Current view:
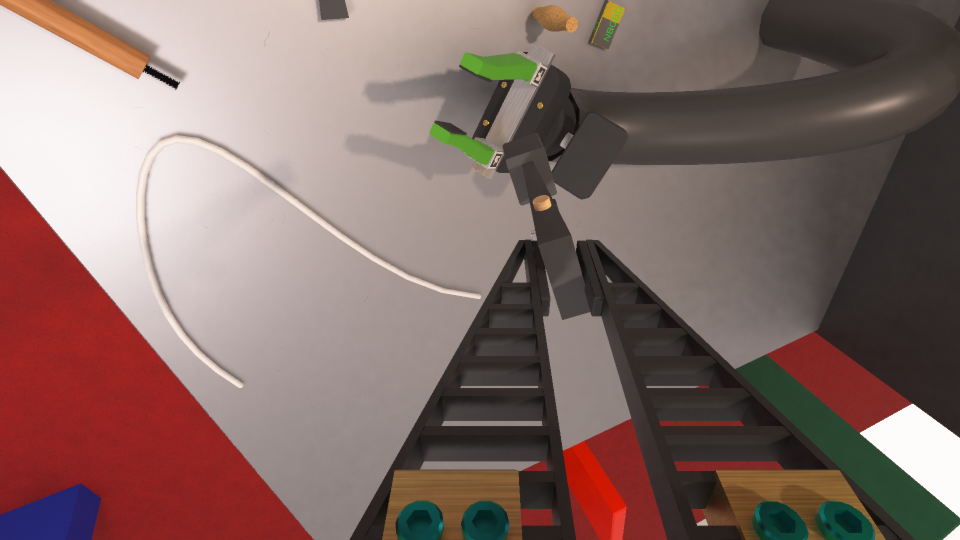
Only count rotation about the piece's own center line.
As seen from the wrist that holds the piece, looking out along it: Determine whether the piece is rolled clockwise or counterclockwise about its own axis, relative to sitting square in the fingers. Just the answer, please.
counterclockwise

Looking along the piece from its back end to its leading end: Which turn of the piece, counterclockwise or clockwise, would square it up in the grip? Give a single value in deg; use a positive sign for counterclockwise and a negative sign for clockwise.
-18

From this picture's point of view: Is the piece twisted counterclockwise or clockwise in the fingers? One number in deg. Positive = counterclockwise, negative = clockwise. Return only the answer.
18

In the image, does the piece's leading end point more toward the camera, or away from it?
away

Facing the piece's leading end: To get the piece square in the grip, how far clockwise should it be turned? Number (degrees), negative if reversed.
-18
